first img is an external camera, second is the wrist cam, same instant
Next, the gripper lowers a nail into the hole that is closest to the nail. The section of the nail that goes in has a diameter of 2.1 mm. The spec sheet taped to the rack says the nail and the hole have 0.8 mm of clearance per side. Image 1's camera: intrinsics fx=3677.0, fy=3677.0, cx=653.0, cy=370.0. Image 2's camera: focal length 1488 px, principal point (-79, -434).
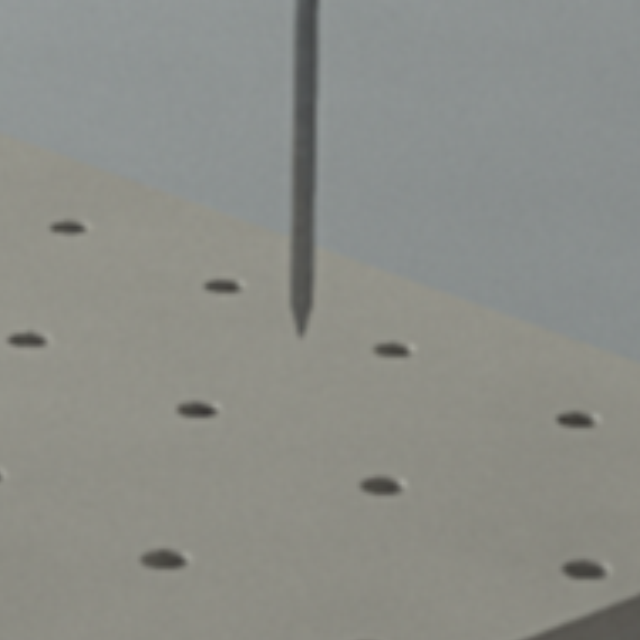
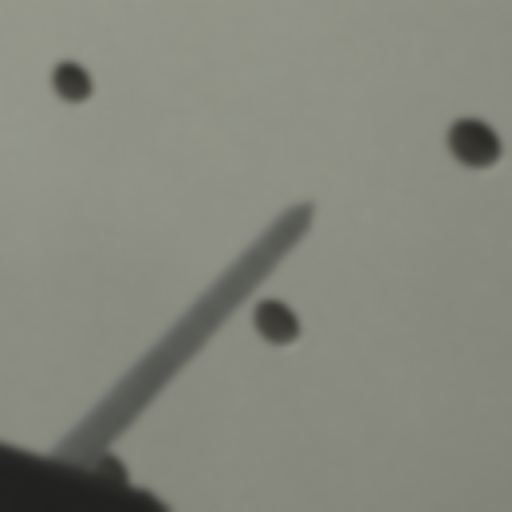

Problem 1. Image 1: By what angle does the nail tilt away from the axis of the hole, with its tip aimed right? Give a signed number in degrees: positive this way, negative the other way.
0
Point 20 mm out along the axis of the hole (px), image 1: (387, 270)
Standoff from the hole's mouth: 13.6 mm
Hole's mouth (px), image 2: (475, 145)
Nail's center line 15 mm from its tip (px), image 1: (303, 171)
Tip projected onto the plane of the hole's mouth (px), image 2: (379, 131)
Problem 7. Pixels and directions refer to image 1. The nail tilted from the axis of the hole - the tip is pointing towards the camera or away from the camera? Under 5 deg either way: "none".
none
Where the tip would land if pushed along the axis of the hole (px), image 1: (299, 484)
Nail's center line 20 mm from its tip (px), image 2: (186, 335)
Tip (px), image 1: (301, 338)
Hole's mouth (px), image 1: (383, 485)
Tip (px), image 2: (312, 203)
